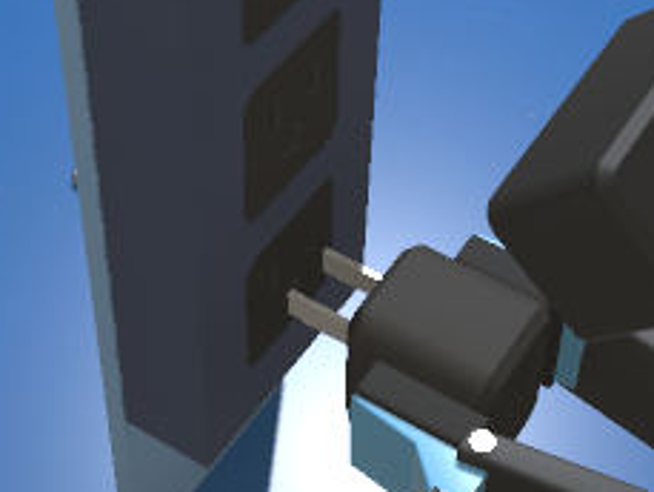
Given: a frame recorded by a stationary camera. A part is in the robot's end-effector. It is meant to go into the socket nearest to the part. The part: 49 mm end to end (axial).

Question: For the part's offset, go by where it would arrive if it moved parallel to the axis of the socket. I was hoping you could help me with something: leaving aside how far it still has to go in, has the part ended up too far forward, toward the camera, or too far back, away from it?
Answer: back

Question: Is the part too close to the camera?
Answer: No.

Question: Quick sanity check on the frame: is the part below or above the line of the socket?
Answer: Below

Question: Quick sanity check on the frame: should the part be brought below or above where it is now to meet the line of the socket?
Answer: Above
